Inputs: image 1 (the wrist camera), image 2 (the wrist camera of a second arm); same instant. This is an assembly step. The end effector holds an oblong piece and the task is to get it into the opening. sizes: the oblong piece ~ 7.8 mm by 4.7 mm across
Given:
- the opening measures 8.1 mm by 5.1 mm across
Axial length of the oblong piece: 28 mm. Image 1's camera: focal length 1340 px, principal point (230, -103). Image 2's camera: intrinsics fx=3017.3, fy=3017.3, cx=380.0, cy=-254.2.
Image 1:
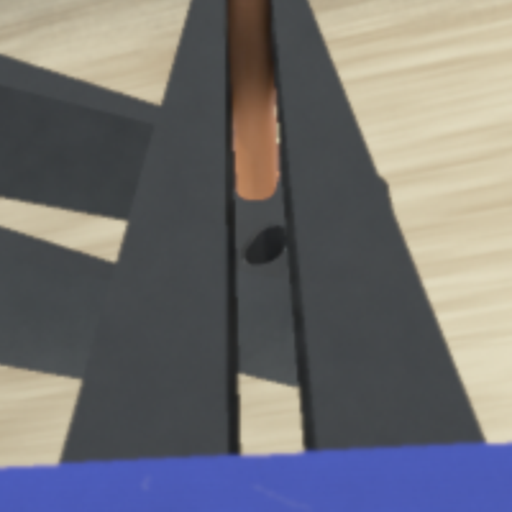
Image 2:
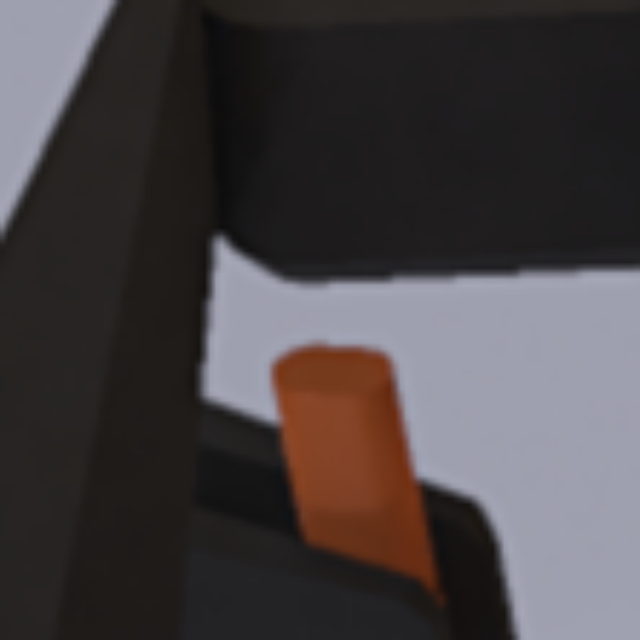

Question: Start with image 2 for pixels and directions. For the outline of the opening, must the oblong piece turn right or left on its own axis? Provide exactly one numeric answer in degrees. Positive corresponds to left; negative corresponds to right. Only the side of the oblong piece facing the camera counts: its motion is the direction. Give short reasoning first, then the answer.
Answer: Across its leading end, its midline runs from (273, 364) to (391, 374)
Matched to the opening, that would run from (268, 378) to (394, 360)
So it's rolled about 20° left
So: -20
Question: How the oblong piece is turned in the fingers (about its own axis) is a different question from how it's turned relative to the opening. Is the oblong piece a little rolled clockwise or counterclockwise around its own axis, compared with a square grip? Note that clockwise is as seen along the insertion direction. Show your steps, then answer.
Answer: Across its leading end, its midline runs from (273, 364) to (391, 374)
Square in the fingers, that would run from (278, 357) to (386, 381)
So it's rolled about 11° clockwise
So: clockwise
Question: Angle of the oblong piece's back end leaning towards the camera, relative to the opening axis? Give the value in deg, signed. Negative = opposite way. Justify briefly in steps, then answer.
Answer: Leading end at (331, 369)
10 mm back along its center line: (359, 503)
If it were straight, that would be at (341, 517)
The difference has a component of 10.7 px farther from the camera
At about 8.64 px/mm, that's 10.7 / 8.64 = 1.2 mm
Its back end leans asin(1.2 / 10) = 7° that way, so its leading end points closer to the camera
So: -7
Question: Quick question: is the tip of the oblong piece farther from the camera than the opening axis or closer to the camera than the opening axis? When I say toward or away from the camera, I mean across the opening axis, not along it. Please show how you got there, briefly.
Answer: Image 2: leading end at (331, 369), opening at (373, 199)
Image 1: leading end at (258, 182), opening at (267, 242)
Let g be the gap along the axis, d the offset away from image 2's camera, and s the offset to the right in image 2
s ≈ -3.1 mm
In image 2 it looks 9.9 mm out along the axis: 0.91 g - 0.42 d = 9.9
In image 1 it looks 0.7 mm across the axis (right is positive): 0.76 d + 0.64 s = 0.7
Solving: g = 12.5 mm, d = 3.5 mm
So: farther
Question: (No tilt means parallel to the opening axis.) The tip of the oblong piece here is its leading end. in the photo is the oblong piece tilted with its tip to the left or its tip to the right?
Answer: left
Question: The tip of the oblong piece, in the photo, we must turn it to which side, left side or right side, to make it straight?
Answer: right
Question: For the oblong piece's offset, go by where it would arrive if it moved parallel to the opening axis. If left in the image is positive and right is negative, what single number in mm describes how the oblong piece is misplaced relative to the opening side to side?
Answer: +3.1 mm
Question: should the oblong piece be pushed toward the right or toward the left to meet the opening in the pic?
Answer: toward the right
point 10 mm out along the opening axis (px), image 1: (251, 180)
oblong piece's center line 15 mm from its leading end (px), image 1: (252, 76)
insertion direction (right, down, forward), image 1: [0.22, 0.90, 0.38]
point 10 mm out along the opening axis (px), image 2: (383, 355)
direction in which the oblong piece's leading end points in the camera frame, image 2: [-0.16, -0.90, -0.40]
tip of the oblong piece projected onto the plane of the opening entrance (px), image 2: (318, 176)
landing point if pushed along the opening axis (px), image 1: (278, 262)
